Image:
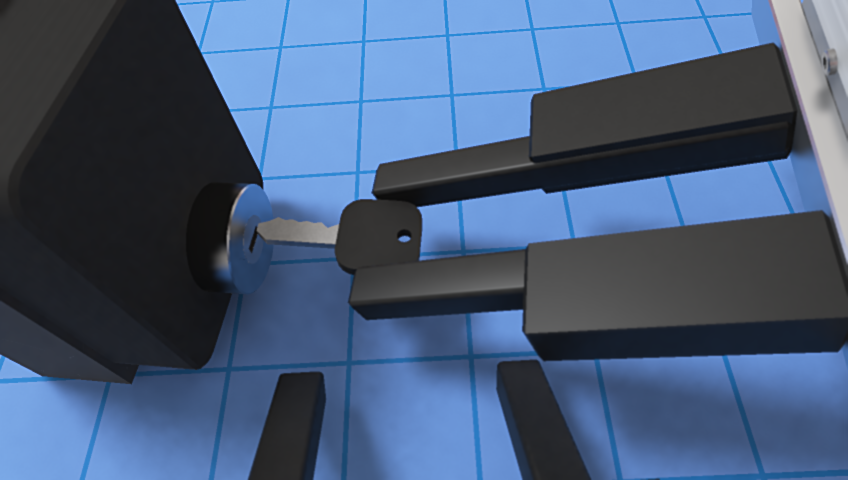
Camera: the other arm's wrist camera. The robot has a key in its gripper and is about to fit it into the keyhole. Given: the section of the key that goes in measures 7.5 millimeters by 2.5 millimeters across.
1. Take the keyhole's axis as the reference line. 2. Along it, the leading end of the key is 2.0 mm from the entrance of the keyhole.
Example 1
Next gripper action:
Tilt the key's rear end 4° toward the camera, pivoting on its tip. Move the key 2.8 mm down in the image and 1.7 mm away from the camera. Then push it straight in.
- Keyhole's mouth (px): [253, 239]
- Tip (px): [258, 229]
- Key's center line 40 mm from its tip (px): [404, 238]
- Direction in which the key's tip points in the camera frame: [-1.00, -0.06, 0.03]
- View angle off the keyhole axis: 67°
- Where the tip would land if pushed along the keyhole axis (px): [251, 229]
